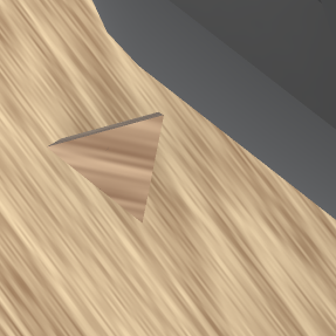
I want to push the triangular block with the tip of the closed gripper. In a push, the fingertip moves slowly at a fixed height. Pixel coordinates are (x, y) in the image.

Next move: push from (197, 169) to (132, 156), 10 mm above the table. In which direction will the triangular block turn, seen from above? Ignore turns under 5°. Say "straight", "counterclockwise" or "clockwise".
straight
